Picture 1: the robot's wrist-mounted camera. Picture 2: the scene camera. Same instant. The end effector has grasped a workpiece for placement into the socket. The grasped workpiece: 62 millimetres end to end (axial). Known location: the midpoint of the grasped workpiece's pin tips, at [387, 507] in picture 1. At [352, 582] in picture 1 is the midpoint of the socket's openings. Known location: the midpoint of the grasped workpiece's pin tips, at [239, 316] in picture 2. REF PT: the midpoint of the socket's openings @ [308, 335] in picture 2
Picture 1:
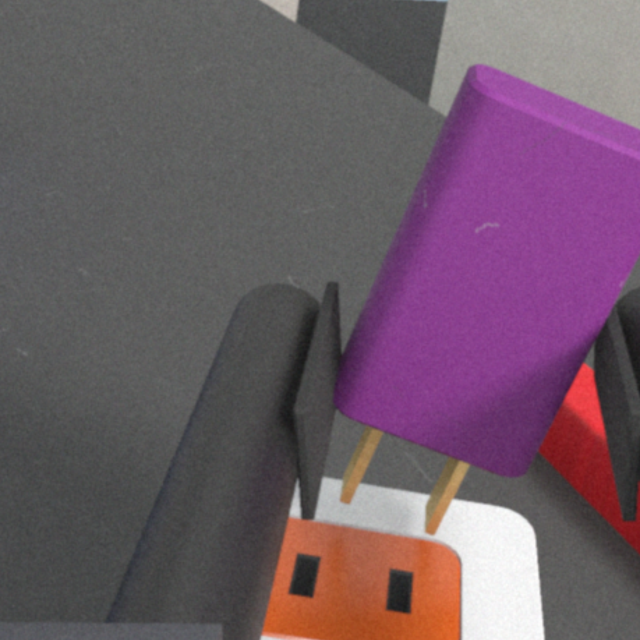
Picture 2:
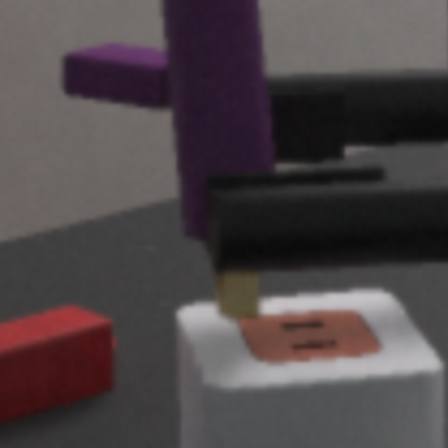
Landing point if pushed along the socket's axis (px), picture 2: [240, 335]
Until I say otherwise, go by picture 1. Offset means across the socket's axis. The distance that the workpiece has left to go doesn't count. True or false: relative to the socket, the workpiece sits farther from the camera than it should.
True
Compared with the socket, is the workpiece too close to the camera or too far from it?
Too far
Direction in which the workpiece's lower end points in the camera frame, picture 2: [0.10, 0.99, -0.06]
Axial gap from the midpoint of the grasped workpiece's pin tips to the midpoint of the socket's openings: 3.6 mm
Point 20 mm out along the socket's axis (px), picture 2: [305, 229]
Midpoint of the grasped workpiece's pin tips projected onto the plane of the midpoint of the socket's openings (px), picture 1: [383, 527]
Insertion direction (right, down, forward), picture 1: [-0.18, 0.92, 0.34]
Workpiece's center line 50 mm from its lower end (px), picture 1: [534, 199]
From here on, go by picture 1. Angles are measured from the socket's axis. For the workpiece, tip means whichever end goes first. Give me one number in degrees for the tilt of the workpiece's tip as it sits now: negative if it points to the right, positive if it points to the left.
+12.5°
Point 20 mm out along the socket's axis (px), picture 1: [377, 455]
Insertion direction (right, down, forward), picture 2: [0.03, 0.99, 0.15]
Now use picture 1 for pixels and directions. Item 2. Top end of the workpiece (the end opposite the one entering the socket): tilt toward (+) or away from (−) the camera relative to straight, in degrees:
-2.4°
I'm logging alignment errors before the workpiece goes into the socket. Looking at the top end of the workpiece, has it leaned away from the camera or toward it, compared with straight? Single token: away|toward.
away
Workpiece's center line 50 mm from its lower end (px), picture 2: [213, 46]
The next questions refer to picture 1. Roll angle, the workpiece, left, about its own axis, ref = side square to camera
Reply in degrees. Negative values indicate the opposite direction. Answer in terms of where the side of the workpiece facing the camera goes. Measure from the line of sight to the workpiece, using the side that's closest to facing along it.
-11.8
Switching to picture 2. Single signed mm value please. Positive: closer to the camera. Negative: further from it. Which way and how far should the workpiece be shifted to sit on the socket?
1.4
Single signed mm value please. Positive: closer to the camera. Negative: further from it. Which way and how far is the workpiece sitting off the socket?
-1.4
